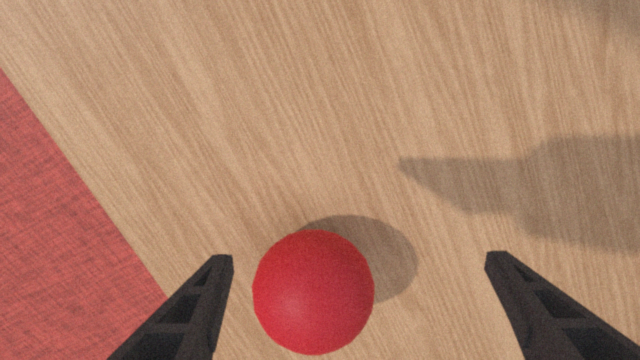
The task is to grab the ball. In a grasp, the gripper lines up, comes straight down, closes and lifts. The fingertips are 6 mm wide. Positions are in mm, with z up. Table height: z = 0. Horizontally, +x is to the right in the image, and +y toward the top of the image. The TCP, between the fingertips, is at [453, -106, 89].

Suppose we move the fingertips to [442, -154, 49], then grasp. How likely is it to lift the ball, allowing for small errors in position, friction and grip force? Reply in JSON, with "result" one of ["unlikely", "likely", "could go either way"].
{"result": "unlikely"}

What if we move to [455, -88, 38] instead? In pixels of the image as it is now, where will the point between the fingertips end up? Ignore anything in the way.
[356, 127]

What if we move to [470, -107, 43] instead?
[397, 182]

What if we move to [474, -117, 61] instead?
[414, 237]

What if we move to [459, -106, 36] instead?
[363, 172]

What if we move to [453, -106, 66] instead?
[353, 217]

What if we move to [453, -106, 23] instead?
[345, 157]

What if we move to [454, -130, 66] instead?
[354, 280]

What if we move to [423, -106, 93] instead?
[240, 272]
